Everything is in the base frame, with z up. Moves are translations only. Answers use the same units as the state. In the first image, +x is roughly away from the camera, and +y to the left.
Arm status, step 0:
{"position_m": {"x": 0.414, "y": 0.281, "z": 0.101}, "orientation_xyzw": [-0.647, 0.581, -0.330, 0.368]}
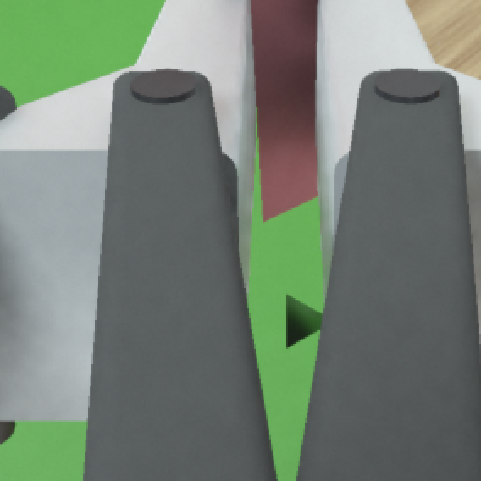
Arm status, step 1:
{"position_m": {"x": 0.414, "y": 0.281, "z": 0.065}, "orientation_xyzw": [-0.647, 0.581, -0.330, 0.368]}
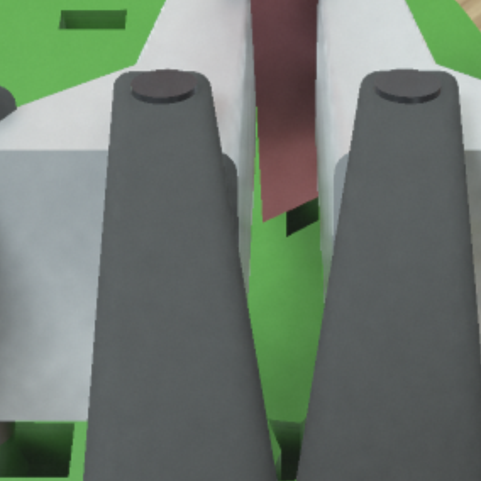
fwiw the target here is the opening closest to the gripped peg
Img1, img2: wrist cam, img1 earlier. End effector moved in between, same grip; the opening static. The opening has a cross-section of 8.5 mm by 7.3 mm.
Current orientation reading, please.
[-0.647, 0.581, -0.330, 0.368]

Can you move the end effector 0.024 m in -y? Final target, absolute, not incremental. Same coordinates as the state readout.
{"x": 0.414, "y": 0.257, "z": 0.065}

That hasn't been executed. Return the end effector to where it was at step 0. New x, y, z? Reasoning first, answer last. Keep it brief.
Now at {"x": 0.414, "y": 0.281, "z": 0.065}
Move by {"x": 0.000, "y": 0.000, "z": 0.036}
x: 0.414 + 0.000 = 0.414
y: 0.281 + 0.000 = 0.281
z: 0.065 + 0.036 = 0.101
Answer: {"x": 0.414, "y": 0.281, "z": 0.101}
